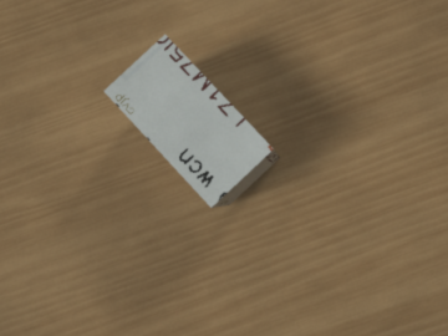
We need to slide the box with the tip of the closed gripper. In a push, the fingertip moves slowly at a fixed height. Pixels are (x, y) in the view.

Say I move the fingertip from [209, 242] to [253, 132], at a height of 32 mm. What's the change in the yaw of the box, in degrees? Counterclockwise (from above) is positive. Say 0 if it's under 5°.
36
